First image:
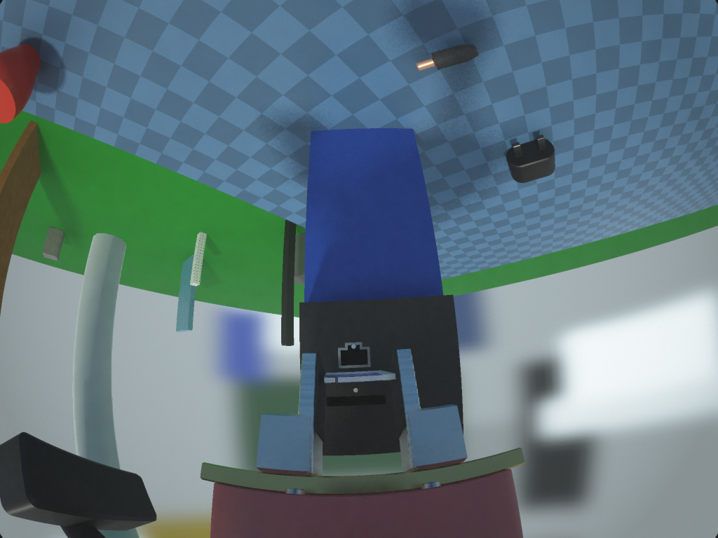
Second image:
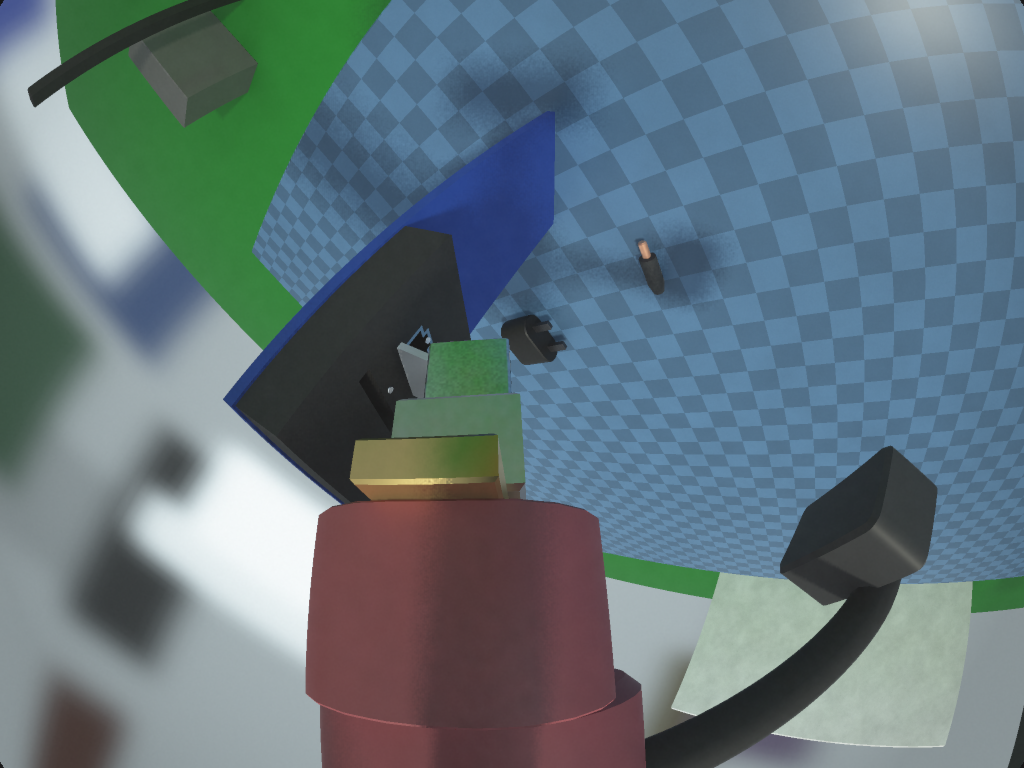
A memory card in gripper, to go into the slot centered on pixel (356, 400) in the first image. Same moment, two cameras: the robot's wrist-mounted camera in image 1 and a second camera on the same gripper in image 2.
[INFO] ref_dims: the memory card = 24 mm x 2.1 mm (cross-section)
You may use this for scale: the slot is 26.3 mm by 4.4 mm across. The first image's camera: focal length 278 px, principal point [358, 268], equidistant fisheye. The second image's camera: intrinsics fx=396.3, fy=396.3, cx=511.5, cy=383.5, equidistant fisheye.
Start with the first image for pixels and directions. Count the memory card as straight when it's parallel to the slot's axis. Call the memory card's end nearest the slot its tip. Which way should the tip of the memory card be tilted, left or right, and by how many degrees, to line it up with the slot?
Right, 4.6 degrees
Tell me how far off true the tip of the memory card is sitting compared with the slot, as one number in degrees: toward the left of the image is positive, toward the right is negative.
4.6°
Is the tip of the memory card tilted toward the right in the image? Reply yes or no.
no
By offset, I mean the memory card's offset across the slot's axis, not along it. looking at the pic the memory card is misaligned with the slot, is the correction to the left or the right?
to the right
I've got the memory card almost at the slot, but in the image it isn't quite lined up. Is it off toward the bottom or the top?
top
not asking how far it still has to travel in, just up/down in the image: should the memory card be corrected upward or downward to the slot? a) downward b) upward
a
